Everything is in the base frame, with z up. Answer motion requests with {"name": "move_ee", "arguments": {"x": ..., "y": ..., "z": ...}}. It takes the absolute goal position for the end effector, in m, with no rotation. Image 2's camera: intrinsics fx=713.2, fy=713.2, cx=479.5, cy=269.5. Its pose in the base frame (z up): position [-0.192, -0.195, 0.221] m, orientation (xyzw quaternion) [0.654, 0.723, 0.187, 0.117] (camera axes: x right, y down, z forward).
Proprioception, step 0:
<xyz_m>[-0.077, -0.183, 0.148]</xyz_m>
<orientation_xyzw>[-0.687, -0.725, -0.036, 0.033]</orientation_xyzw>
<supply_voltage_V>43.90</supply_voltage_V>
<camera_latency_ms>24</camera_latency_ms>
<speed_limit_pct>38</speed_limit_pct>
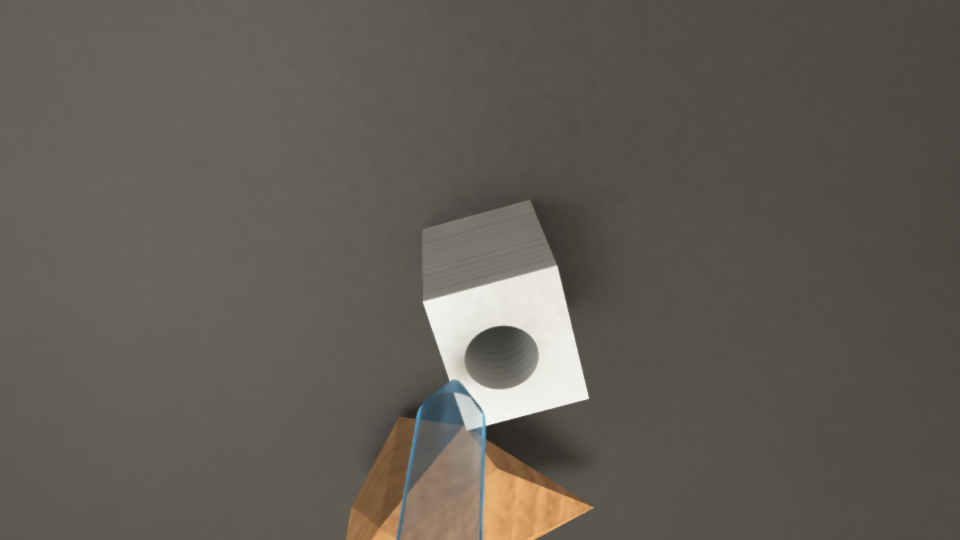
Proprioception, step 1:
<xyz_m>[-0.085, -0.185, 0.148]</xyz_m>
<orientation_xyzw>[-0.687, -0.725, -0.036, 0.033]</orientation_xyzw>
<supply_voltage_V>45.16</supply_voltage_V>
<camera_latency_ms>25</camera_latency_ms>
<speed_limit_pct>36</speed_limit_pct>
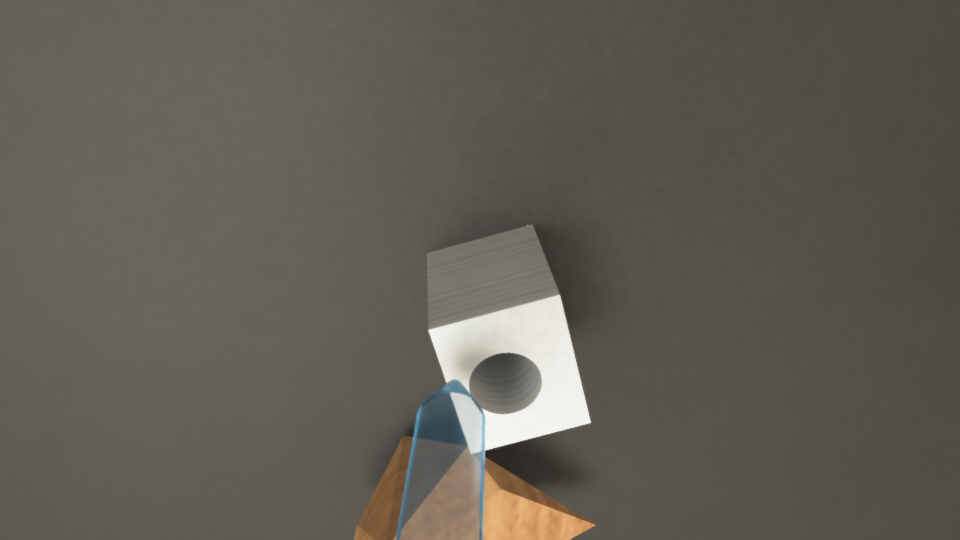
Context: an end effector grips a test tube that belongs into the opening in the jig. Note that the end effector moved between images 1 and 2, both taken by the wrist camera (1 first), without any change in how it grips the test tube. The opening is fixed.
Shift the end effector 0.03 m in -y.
{"name": "move_ee", "arguments": {"x": -0.085, "y": -0.215, "z": 0.148}}
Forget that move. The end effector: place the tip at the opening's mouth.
{"name": "move_ee", "arguments": {"x": -0.081, "y": -0.170, "z": 0.139}}
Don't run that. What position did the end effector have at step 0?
[-0.077, -0.183, 0.148]
